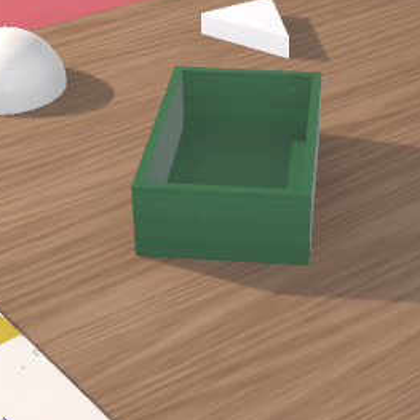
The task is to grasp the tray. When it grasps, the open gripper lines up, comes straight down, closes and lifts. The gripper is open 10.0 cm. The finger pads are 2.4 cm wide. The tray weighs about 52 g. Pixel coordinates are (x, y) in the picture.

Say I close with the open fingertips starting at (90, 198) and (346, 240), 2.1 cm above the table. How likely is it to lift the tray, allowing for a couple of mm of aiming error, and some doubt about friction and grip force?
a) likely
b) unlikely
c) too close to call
c
